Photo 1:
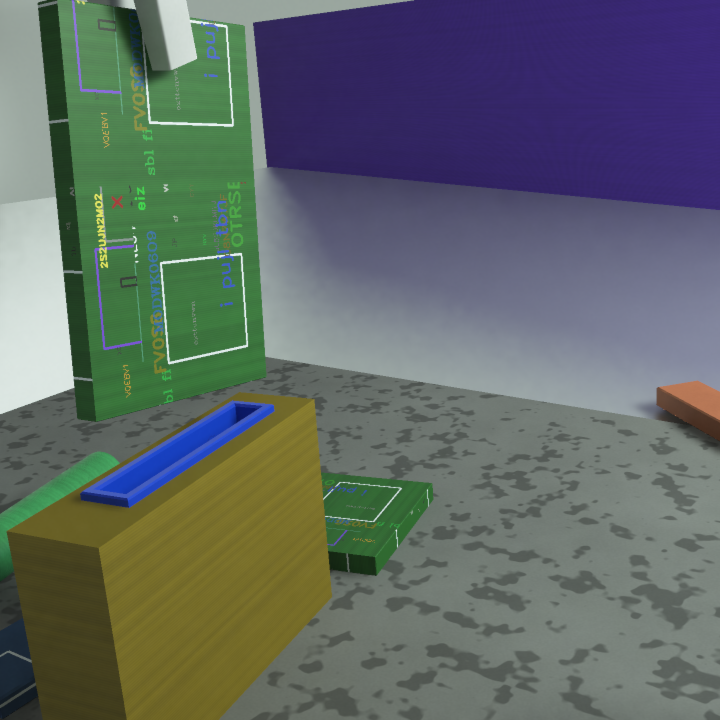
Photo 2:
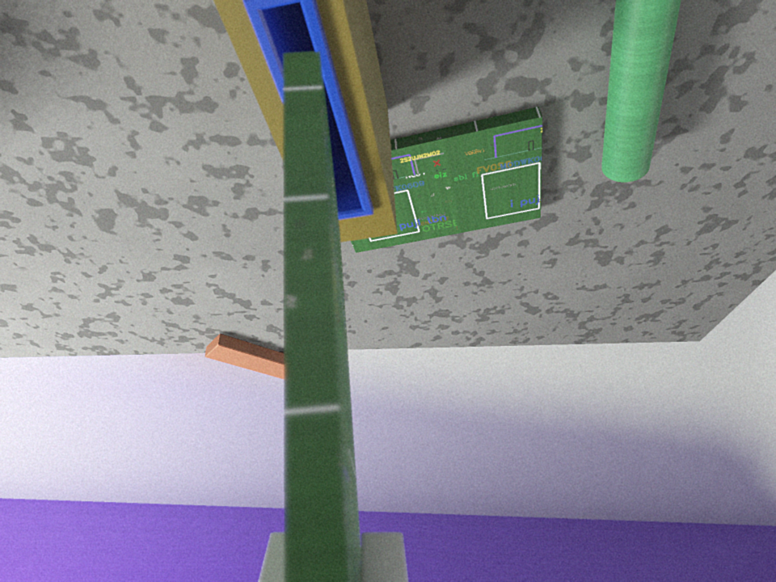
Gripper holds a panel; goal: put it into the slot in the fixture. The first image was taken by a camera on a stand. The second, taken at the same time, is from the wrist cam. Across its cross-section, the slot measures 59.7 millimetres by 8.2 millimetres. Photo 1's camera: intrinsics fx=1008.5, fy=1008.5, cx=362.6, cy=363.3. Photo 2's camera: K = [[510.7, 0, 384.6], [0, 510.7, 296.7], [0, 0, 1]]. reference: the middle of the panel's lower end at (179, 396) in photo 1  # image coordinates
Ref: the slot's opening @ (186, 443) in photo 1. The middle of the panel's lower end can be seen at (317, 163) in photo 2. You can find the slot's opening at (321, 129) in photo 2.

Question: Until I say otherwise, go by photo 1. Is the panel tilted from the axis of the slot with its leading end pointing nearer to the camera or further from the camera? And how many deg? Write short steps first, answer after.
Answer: Leading end at (179, 396)
50 mm back along its center line: (164, 195)
If it were straight, that would be at (153, 198)
The difference has a component of 2.9 px further from the camera
At about 0.5 px/mm, that's 2.9 / 0.5 = 5.8 mm
Its tail end leans asin(5.8 / 50) = 7° that way, so its leading end points nearer to the camera
So: Nearer, 7°

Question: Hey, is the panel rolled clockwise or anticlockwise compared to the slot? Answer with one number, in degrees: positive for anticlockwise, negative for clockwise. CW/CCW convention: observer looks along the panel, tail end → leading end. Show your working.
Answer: Across its leading end, its midline runs from (86, 420) to (257, 376)
Matched to the slot, that would run from (103, 422) to (242, 375)
So it's rolled about 10° clockwise
So: -10

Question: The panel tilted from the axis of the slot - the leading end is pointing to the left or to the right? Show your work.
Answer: Leading end at (179, 396)
50 mm back along its center line: (164, 195)
If it were straight, that would be at (153, 198)
The difference has a component of 10.8 px to the right
At about 4.23 px/mm, that's 10.8 / 4.23 = 2.6 mm
Its tail end leans asin(2.6 / 50) = 3° that way, so its leading end points to the left
So: Left

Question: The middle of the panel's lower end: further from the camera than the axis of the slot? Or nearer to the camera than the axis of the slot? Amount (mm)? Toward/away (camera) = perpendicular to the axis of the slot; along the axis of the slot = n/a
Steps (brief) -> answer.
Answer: Photo 1: leading end at (179, 396), slot at (186, 443)
Photo 2: leading end at (317, 163), slot at (321, 129)
Let g be the gap along the axis, d the offset away from photo 1's camera, and s the offset to the right in photo 1
s ≈ 0.0 mm
In photo 1 it looks 11.9 mm out along the axis: 0.94 g + 0.35 d = 11.9
In photo 2 it looks -0.4 mm across the axis (right is positive): 0.82 d - 0.57 s = -0.4
Solving: g = 12.8 mm, d = -0.5 mm
So: Nearer, 0.5 mm
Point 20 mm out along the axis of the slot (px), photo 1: (176, 369)
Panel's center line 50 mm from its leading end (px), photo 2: (326, 363)
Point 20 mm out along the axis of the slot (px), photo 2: (318, 185)
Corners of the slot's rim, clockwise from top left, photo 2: (260, 11), (300, 3), (362, 210), (335, 214)
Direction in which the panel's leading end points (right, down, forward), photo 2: [-0.10, -0.88, 0.47]
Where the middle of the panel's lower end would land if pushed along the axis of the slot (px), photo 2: (319, 128)
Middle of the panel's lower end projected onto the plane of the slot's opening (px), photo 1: (186, 444)
